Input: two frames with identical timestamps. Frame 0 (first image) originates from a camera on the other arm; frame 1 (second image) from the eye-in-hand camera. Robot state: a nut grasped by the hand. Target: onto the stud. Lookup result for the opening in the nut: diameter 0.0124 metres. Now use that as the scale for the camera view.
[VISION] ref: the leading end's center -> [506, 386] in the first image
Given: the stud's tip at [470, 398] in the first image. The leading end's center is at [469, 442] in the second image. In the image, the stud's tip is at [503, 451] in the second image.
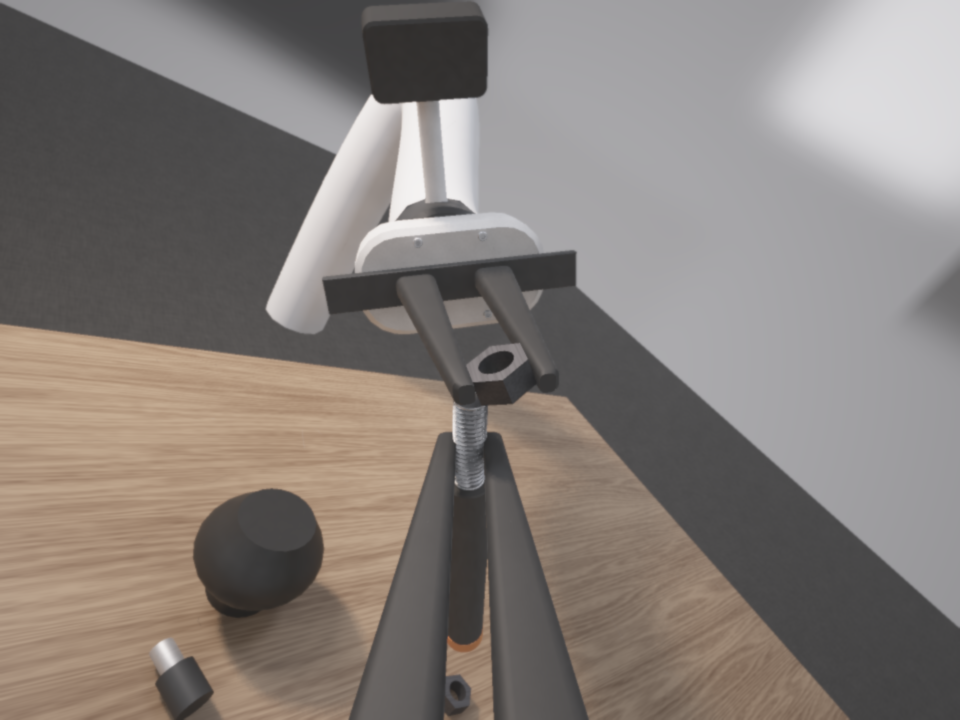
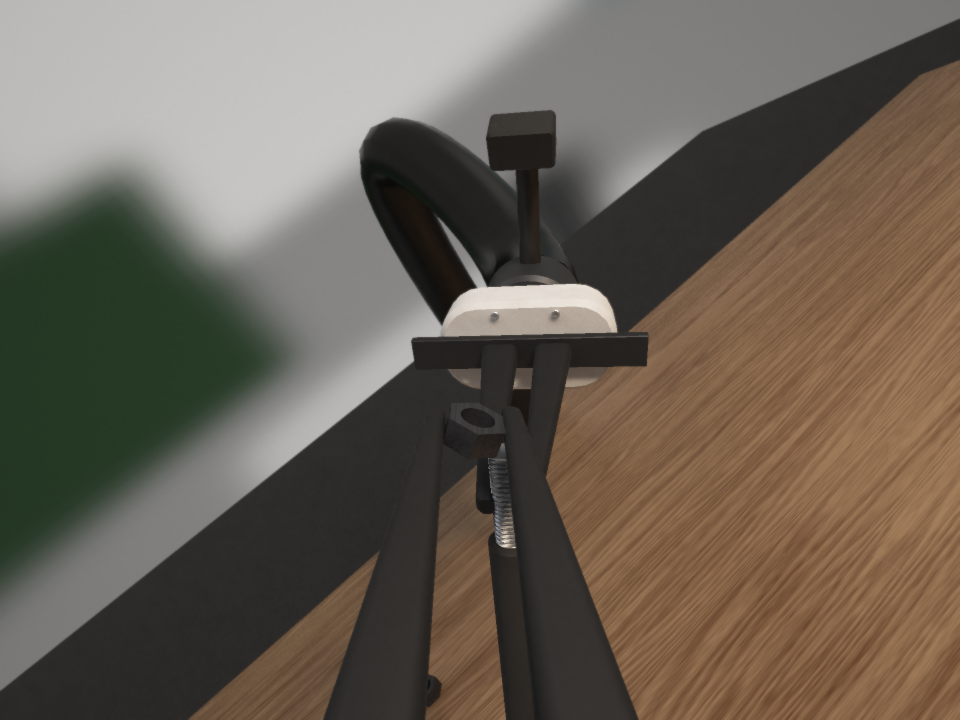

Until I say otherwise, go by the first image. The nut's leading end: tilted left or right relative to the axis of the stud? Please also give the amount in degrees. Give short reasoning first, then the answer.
Leading end at [506, 386]
10 mm back along its center line: [496, 362]
If it were straight, that would be at [508, 361]
The difference has a component of 11.7 px left
At about 3.11 px/mm, that's 11.7 / 3.11 = 3.8 mm
Its back end leans asin(3.8 / 10) = 22° that way, so its leading end points right
=> Right, 22°
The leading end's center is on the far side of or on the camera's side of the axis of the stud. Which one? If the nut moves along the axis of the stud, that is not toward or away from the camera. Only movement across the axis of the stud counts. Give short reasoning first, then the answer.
The first image: leading end at [506, 386], stud at [470, 398]
The second image: leading end at [469, 442], stud at [503, 451]
Let g be the gap along the axis, d the offset away from the first image's camera, and s the offset to the right in the first image
s ≈ 11.5 mm
In the first image it looks 4.3 mm out along the axis: 0.8 g + 0.59 d - 0.02 s = 4.3
In the second image it looks 3.9 mm out along the axis: 0.87 g - 0.48 d + 0.1 s = 3.9
Solving: g = 4.2 mm, d = 1.9 mm
=> Far side
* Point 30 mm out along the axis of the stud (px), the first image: [473, 318]
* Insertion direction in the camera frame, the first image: [-0.04, 0.85, 0.53]
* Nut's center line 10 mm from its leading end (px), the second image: [477, 418]
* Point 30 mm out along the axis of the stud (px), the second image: [497, 371]
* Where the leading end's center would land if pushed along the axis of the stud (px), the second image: [470, 453]
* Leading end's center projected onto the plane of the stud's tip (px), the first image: [505, 396]
